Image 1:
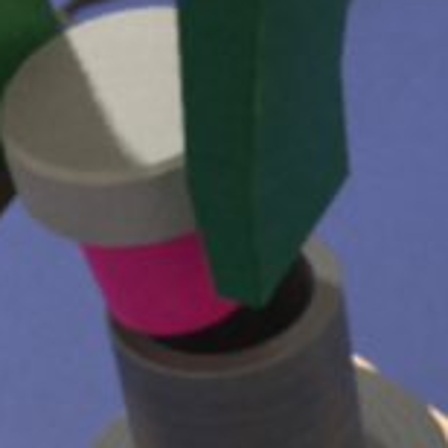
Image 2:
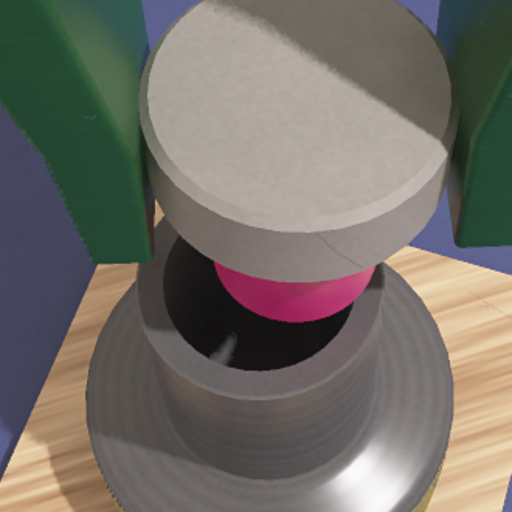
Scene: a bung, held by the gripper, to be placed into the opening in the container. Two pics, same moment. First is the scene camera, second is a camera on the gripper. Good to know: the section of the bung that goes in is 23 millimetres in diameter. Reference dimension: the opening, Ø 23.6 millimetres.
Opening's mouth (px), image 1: (223, 291)
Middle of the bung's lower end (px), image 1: (180, 277)
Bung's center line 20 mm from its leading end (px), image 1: (148, 160)
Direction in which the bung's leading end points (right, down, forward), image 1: [0.11, 0.79, 0.61]
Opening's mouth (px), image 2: (259, 279)
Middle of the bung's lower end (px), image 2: (294, 248)
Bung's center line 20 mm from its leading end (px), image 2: (297, 155)
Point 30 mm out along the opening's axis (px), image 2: (248, 153)
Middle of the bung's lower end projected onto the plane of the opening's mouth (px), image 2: (295, 259)
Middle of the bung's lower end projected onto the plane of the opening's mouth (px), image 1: (183, 295)
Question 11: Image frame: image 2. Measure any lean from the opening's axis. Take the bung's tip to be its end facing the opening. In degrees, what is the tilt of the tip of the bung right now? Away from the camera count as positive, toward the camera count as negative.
-3°
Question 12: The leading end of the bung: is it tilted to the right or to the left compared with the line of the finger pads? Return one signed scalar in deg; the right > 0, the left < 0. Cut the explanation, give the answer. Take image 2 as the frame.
-1
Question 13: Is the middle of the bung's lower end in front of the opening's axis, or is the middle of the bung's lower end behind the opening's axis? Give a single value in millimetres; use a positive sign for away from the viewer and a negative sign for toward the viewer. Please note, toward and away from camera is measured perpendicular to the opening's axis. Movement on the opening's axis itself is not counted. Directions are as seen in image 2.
2
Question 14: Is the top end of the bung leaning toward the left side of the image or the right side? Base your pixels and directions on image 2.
Right side
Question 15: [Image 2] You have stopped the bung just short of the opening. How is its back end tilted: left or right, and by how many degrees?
Right, 2°
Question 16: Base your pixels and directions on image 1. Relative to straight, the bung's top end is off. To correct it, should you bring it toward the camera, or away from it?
away
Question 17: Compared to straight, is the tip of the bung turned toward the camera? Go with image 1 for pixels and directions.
No
